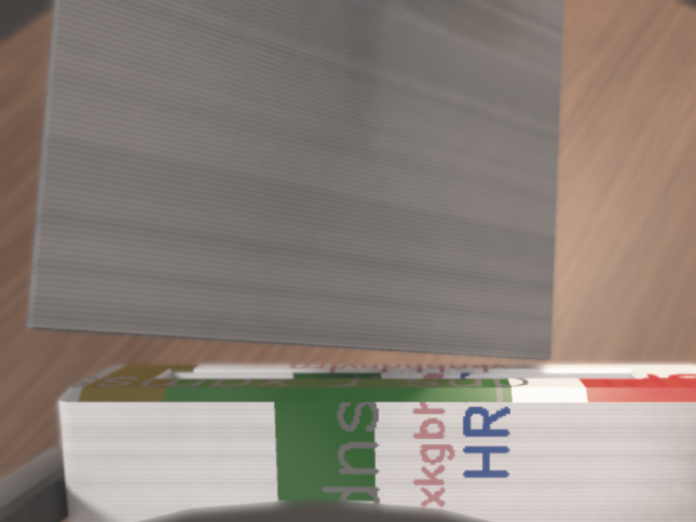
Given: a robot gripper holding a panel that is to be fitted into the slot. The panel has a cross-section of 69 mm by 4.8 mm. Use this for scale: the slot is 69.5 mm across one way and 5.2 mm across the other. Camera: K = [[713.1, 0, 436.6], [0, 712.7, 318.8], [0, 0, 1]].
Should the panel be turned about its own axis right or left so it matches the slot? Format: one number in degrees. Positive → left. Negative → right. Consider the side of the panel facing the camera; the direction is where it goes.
36
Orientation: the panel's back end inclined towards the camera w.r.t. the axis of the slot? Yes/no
no
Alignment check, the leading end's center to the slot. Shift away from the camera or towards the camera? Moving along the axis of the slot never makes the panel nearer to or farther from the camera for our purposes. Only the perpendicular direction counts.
away
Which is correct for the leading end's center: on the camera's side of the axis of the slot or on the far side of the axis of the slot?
camera's side
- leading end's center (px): [341, 348]
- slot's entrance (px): [399, 373]
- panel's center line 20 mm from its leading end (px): [350, 192]
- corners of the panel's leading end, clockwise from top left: [26, 329], [32, 328], [551, 360], [529, 359]
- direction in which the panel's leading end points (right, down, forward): [-0.05, 1.00, -0.07]
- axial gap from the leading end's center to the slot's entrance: 6.8 mm
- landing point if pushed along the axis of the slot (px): [342, 400]
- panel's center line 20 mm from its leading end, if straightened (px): [338, 187]
